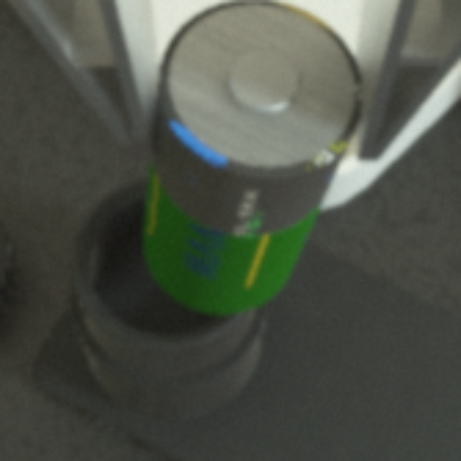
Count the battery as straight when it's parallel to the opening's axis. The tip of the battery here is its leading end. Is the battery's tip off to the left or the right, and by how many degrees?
The left, 6°
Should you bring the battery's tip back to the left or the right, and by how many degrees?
The right, 6°
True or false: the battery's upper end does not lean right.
false
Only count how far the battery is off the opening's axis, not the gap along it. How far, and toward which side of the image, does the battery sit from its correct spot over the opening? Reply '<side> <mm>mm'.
right 9.4mm
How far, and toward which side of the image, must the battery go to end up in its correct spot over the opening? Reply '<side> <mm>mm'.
left 9.4mm
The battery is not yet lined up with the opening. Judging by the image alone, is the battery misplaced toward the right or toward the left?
Toward the right
